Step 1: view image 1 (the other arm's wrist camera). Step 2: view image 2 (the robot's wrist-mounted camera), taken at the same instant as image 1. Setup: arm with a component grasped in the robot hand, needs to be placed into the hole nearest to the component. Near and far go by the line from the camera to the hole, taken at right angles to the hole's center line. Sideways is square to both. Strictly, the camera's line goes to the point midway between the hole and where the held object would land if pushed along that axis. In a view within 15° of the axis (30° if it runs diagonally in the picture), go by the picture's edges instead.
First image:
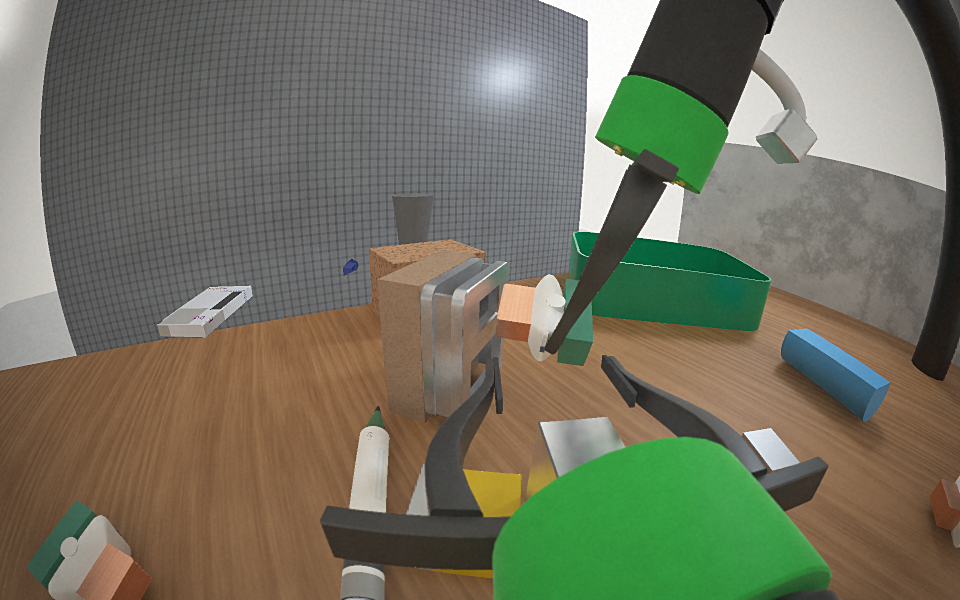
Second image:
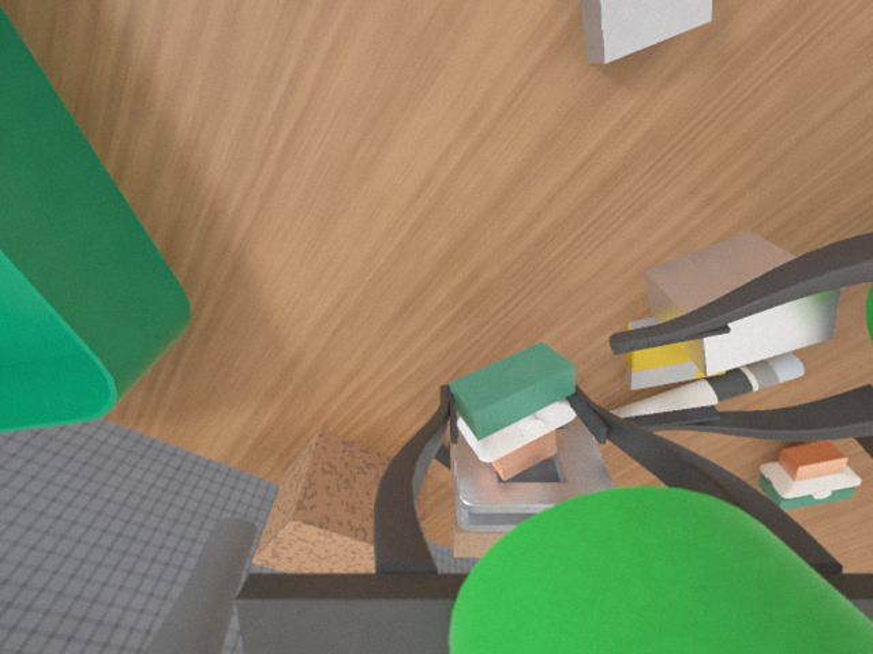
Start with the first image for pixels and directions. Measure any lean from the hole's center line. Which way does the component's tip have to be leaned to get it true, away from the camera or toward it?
Away
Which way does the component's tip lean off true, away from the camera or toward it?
Toward
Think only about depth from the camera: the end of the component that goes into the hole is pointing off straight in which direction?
Toward the camera
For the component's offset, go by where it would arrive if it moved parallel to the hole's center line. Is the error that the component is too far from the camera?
Yes
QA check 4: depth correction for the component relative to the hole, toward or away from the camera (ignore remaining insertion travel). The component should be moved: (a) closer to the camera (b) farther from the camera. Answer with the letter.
a
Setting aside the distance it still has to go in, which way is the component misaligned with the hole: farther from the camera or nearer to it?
Farther
